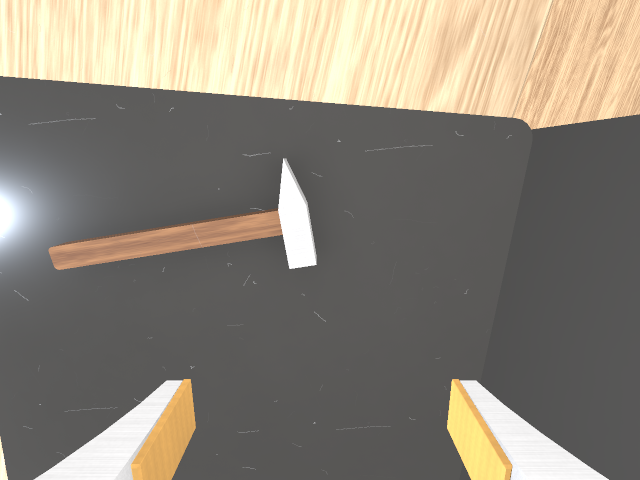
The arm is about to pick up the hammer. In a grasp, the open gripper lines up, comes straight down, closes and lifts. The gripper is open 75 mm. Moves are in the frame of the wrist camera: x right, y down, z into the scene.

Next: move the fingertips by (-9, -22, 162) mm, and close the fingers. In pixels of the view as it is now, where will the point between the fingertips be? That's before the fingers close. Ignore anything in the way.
(308, 273)

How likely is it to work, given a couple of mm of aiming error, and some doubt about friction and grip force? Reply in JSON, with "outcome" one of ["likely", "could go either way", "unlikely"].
{"outcome": "unlikely"}
